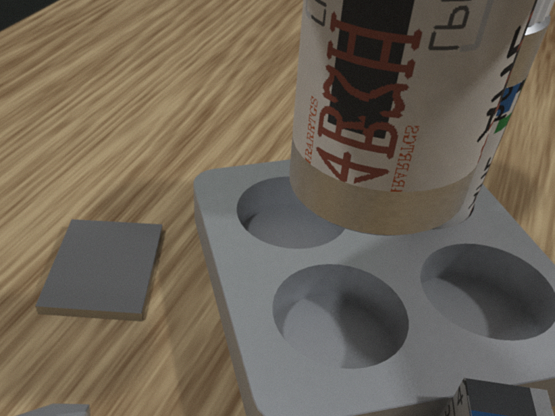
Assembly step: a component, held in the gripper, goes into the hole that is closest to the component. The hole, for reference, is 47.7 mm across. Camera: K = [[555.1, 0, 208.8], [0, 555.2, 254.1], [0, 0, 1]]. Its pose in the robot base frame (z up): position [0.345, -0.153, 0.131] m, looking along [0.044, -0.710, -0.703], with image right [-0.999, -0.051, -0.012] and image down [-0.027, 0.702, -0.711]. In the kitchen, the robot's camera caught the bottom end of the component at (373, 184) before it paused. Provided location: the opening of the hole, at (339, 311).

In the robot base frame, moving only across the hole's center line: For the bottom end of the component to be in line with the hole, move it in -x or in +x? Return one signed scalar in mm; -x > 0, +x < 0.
+0.4
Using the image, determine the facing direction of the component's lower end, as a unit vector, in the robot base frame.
[-0.02, 0.01, -1.00]
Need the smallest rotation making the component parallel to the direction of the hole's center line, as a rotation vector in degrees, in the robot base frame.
[-1, -1, 0]
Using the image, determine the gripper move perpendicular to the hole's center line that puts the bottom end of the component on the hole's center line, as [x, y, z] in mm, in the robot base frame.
[-0.4, -4.7, 0.0]
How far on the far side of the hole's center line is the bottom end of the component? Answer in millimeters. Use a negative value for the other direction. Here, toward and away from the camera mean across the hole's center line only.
-4.6
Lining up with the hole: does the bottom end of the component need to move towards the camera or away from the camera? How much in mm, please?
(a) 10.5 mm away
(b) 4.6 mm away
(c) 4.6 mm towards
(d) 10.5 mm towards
b
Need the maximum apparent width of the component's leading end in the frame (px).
160 px
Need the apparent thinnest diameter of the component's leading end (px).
91 px
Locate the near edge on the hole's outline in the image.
(326, 365)
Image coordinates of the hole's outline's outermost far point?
(350, 266)
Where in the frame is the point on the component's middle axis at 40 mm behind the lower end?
(404, 39)
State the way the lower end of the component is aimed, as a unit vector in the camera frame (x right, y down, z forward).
[0.03, 0.72, 0.69]
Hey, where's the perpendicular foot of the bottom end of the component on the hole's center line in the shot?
(372, 174)
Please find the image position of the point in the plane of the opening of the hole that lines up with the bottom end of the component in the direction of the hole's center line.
(339, 322)
